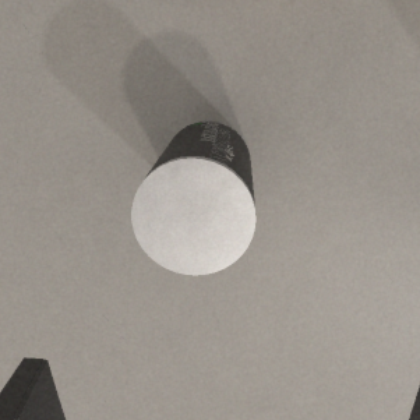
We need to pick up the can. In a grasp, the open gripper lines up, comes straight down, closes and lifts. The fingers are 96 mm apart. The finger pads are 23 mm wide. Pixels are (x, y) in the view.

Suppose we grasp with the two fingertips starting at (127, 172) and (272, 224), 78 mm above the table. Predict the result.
It's held firmly, and lifts cleanly.
